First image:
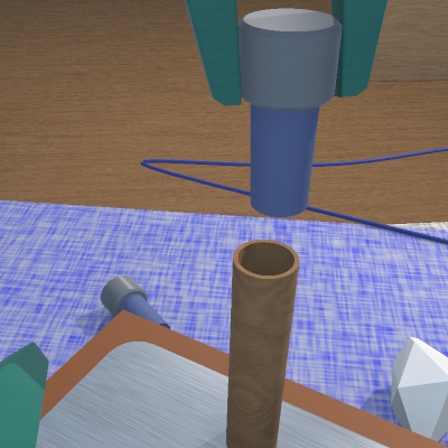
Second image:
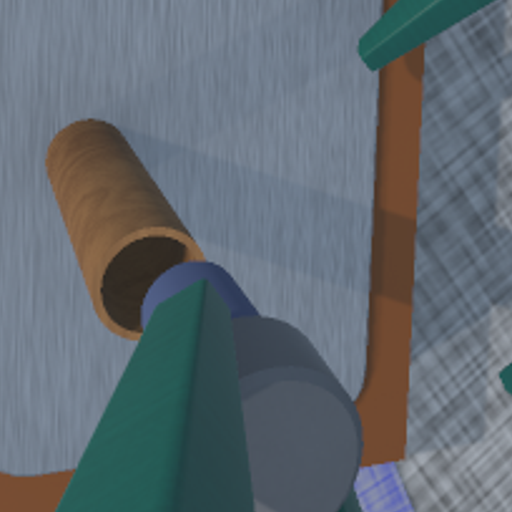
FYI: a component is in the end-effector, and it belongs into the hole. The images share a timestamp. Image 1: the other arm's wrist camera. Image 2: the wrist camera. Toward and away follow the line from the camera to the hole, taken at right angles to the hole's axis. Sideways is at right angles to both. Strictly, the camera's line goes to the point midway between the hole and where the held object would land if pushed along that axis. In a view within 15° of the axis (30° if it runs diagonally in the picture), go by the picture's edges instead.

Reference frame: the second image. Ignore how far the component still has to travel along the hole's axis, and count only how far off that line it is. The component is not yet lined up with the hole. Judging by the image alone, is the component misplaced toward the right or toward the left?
Toward the right
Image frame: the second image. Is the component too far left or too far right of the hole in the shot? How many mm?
Right, 3 mm
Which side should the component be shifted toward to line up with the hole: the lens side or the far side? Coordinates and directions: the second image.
the far side
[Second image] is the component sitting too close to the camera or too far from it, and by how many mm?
too close to the camera, 2 mm
